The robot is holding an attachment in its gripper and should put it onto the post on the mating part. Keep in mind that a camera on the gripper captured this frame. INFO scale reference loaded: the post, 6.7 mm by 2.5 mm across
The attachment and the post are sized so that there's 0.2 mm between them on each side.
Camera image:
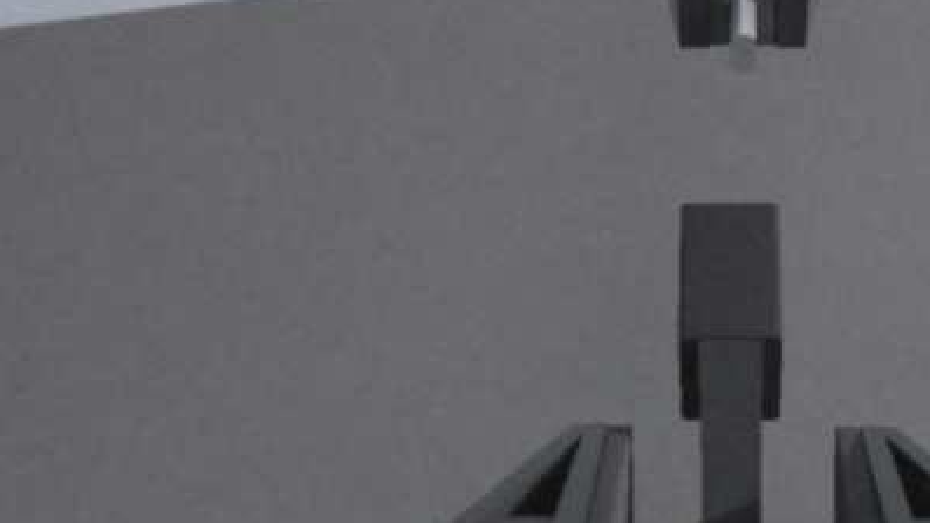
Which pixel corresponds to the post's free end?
(742, 54)
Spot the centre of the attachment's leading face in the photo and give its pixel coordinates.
(729, 245)
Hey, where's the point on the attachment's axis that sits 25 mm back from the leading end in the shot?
(731, 481)
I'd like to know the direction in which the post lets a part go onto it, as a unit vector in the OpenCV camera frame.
[0.01, -0.86, 0.51]
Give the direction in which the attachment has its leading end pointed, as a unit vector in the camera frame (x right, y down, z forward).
[0.00, -0.76, 0.65]
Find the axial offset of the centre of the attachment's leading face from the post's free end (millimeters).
21 mm
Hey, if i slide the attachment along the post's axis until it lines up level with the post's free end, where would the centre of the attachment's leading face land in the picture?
(730, 56)
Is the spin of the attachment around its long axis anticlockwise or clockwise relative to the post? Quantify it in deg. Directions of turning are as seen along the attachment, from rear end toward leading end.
0°
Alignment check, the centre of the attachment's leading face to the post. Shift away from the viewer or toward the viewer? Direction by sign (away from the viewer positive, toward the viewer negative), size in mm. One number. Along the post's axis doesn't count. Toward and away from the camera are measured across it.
0
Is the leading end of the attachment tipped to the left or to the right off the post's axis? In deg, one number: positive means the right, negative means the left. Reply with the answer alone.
-1
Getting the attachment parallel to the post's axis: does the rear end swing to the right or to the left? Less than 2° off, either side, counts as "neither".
neither
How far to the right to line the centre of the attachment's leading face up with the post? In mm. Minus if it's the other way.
1
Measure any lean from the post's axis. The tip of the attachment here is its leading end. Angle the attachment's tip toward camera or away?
toward
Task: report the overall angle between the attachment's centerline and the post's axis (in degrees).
10°
